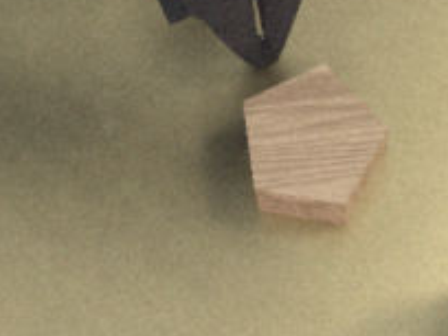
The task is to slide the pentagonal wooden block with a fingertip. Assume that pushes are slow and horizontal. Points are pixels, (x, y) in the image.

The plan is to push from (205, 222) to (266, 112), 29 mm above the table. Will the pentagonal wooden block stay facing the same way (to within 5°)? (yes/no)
no

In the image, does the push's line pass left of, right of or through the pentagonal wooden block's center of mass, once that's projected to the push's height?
Left of it

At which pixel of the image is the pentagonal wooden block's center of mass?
(312, 148)

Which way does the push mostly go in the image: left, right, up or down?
up
